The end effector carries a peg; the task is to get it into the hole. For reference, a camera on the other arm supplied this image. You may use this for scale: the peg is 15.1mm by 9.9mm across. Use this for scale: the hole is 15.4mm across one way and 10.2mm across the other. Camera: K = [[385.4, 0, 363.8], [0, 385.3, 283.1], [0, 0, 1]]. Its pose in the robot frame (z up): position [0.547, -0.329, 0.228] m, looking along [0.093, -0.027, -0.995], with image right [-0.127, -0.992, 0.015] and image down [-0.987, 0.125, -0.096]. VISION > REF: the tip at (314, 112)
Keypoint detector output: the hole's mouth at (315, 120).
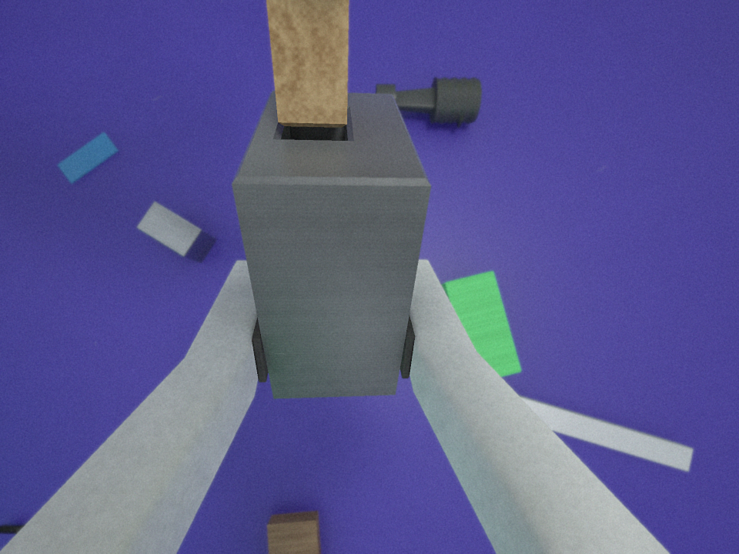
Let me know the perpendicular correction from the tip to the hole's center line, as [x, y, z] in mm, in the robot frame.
[0.0, -0.1, 0.0]
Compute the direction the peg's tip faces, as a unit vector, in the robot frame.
[-0.68, 0.12, -0.72]
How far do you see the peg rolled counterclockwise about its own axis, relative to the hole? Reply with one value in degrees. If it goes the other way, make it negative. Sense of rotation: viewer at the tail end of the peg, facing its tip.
0.0
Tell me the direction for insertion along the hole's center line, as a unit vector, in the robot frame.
[-0.68, 0.12, -0.72]
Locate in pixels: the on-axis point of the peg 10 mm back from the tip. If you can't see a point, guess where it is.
(312, 39)
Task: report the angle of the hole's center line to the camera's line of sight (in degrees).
71.9
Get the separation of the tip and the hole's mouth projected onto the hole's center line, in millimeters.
1.3
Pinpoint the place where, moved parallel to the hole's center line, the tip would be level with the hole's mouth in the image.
(315, 120)
